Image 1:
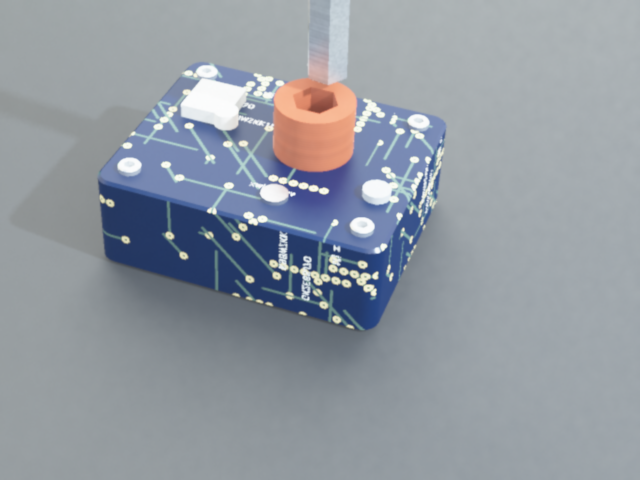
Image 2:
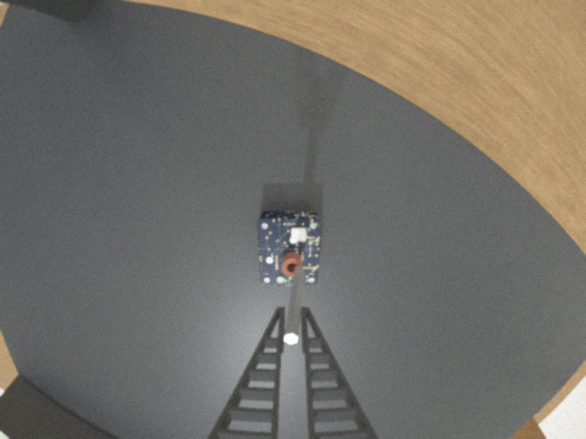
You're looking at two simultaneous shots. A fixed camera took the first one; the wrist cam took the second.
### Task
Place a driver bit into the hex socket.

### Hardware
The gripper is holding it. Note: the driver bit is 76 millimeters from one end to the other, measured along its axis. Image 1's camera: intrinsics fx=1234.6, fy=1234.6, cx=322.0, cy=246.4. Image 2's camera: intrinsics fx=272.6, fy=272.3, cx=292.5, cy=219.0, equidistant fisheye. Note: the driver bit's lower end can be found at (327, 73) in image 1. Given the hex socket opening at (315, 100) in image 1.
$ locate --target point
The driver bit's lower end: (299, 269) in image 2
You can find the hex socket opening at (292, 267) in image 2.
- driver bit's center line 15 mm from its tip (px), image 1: (328, 9)
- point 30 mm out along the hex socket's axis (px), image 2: (292, 288)
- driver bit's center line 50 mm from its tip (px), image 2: (294, 309)
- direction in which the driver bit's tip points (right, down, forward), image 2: [0.08, -0.31, 0.95]
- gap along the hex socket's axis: 2.8 mm
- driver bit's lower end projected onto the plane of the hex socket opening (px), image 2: (299, 268)
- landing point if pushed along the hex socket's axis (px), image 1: (326, 86)
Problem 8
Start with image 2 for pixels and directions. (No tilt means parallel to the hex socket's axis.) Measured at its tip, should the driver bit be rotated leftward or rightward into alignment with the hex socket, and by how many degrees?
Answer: Leftward, 5°
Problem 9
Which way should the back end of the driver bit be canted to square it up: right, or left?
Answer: It should be canted right.
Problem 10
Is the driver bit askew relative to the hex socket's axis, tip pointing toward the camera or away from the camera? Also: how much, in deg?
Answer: 0°
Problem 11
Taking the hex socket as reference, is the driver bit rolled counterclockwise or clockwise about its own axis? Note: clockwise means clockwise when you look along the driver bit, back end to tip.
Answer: clockwise
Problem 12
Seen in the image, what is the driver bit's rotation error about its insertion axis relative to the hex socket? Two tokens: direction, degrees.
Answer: clockwise 8
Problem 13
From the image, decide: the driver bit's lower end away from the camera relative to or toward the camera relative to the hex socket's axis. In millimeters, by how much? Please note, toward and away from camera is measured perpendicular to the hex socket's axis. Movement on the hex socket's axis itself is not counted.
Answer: away, 0.4 mm
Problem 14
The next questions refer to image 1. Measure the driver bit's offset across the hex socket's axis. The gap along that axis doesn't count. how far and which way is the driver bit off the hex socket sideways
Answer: 2.0 mm right
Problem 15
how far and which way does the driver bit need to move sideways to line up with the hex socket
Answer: 2.0 mm left
